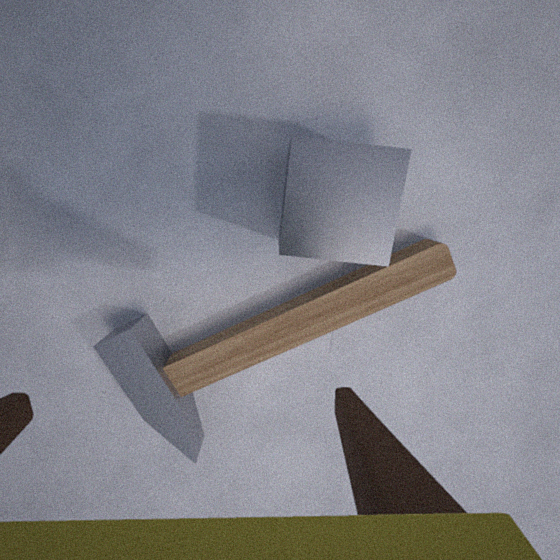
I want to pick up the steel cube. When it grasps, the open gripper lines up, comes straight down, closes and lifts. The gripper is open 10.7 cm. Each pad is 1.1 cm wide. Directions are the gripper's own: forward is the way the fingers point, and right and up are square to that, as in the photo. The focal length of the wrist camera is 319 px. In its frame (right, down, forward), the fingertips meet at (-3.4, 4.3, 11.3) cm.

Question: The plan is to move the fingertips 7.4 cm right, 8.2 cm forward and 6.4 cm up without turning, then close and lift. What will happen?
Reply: It's held firmly, and lifts cleanly.

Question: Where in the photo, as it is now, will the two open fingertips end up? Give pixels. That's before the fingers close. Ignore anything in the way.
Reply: (253, 208) and (447, 205)

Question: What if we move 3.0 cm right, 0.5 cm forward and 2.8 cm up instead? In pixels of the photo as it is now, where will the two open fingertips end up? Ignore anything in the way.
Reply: (112, 325) and (421, 320)
